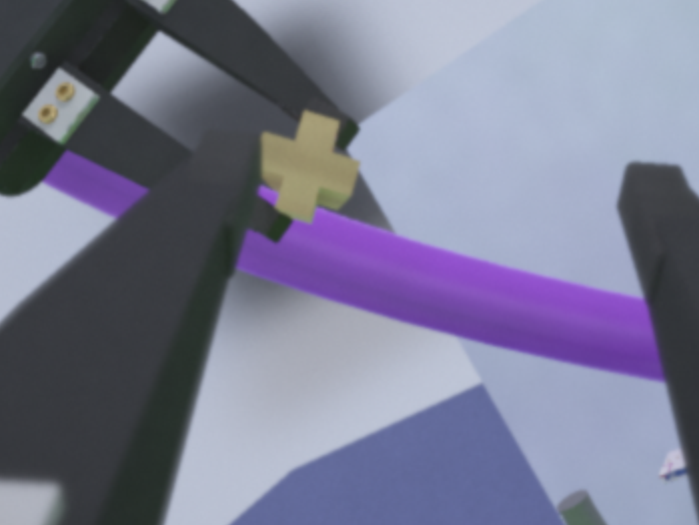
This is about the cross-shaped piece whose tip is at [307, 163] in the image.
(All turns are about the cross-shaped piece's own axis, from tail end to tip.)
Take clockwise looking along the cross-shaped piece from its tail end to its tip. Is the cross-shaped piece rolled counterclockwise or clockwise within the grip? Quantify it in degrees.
19.1° clockwise
